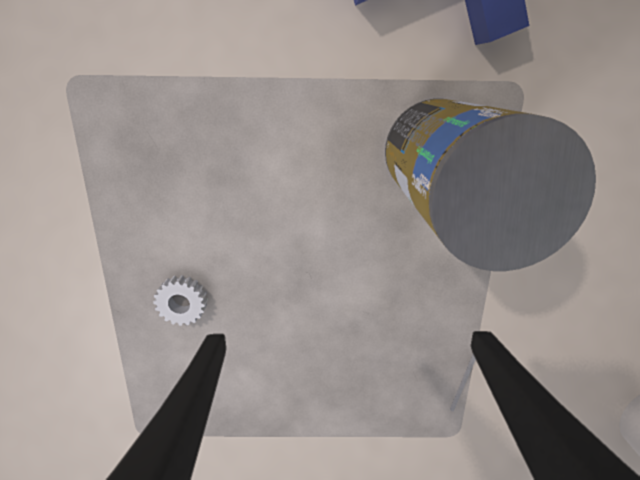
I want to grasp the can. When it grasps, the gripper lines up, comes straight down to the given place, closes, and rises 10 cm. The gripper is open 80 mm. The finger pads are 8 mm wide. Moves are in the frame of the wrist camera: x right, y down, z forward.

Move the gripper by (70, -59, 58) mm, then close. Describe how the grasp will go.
It's held firmly, and lifts cleanly.
